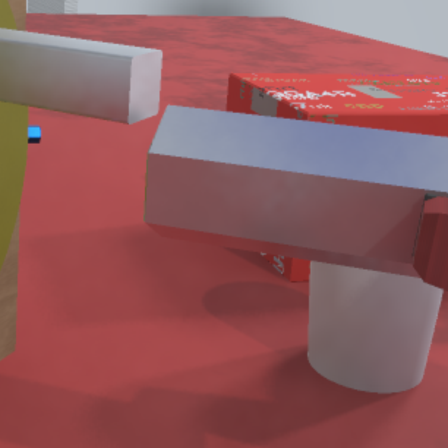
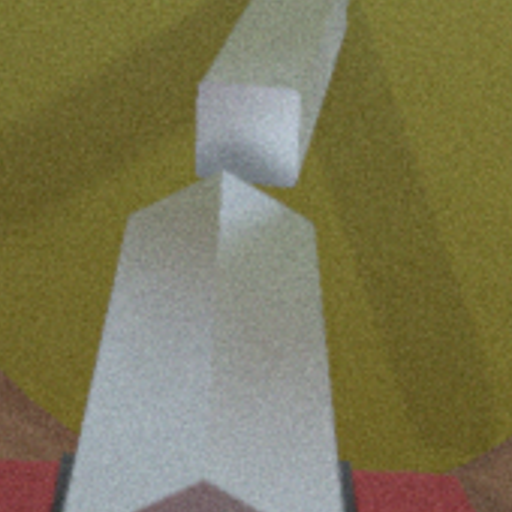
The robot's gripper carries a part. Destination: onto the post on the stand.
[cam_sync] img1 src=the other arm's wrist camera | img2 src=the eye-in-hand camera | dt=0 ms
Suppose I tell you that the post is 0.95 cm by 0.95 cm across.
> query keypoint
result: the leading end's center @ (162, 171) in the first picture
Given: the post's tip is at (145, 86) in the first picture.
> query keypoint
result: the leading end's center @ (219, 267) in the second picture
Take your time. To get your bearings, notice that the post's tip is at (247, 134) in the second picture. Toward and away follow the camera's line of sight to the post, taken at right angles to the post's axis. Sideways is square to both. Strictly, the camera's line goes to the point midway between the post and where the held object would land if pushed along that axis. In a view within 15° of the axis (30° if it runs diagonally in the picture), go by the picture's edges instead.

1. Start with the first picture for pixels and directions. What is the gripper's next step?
Tilt the part's rear end 3 deg toward the bottom of the picture and 9 deg toward the viewer, pivoting on its leading end. Move the part 0.0114 m toward the top of the picture and 0.0016 m toward the viewer. Then slide it straight on.
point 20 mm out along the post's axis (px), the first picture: (281, 107)
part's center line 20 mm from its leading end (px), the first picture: (305, 191)
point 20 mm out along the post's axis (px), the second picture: (204, 228)
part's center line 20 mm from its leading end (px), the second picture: (212, 388)
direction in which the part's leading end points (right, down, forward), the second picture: [0.02, -0.20, 0.98]
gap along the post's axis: 0.0042 m
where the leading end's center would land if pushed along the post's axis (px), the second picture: (227, 246)
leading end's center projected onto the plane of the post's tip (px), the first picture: (136, 166)
